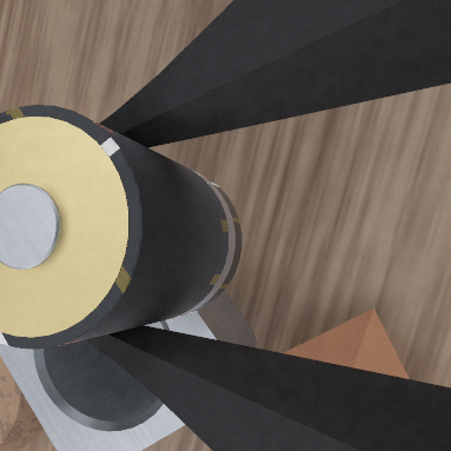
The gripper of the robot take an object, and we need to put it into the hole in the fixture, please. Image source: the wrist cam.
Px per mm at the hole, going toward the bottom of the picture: 4.1
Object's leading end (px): (164, 242)
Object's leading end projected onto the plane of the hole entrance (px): (175, 241)

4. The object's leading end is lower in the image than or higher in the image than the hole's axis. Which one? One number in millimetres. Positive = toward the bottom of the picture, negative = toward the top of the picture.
-21.4

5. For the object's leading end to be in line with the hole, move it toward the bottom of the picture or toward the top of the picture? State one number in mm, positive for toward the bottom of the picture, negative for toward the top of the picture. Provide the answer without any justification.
+21.4

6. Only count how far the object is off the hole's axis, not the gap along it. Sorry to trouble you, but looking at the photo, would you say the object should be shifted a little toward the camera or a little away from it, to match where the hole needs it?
away

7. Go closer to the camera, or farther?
Farther.
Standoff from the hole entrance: 8.6 mm
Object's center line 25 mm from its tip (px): (122, 237)
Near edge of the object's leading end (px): (239, 219)
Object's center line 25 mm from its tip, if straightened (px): (123, 243)
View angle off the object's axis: 18°
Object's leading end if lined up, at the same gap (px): (86, 360)

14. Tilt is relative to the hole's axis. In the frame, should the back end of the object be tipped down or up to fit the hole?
down

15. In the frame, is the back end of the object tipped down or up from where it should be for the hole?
up
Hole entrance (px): (100, 354)
